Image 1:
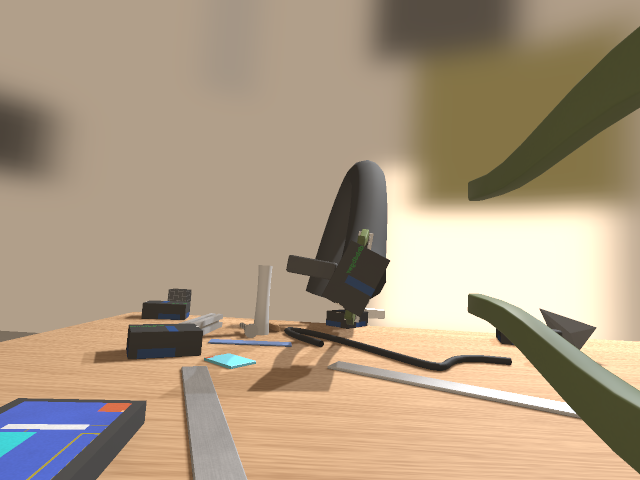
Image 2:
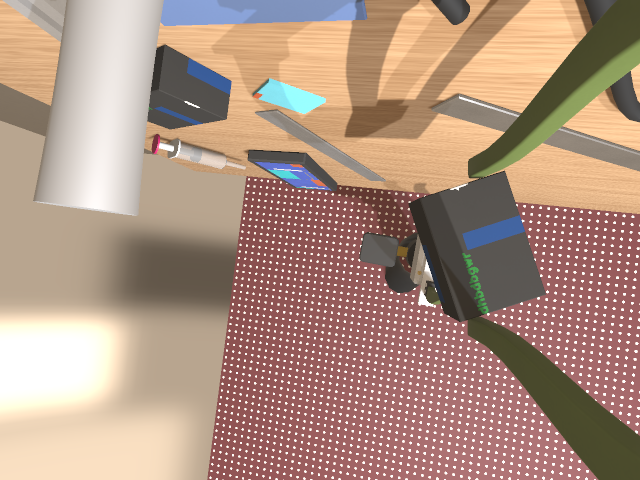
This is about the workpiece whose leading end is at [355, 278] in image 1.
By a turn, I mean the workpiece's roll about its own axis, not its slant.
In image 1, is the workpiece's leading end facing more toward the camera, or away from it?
toward
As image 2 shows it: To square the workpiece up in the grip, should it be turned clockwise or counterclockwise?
clockwise
